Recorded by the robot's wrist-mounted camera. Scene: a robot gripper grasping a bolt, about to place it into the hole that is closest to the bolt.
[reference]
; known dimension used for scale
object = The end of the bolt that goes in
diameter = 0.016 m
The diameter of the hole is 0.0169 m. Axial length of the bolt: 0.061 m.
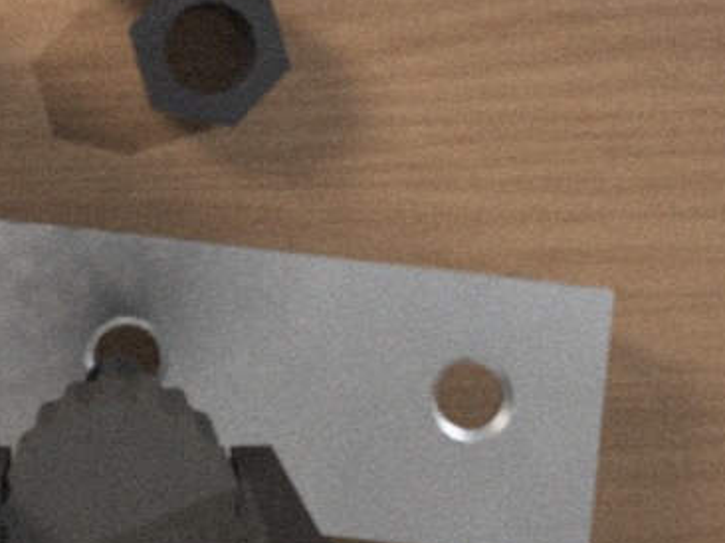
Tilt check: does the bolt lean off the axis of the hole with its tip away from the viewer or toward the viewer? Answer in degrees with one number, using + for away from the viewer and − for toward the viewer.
+2

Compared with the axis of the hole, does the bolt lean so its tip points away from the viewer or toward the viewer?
away

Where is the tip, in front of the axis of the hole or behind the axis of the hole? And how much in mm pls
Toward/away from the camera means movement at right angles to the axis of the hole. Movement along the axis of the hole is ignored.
3.9 mm behind

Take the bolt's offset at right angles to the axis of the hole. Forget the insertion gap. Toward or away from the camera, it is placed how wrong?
Too far away from the camera

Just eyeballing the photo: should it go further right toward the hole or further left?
It should go further right.

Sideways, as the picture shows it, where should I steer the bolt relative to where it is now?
Further right
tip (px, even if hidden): [116, 387]
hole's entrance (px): [126, 359]
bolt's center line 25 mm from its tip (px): [118, 430]
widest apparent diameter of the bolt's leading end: 62 px
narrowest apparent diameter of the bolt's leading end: 61 px
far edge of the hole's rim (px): [127, 394]
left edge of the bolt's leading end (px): [85, 388]
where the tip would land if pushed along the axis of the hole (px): [116, 376]
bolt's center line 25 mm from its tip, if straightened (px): [116, 433]
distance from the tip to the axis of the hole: 4.8 mm
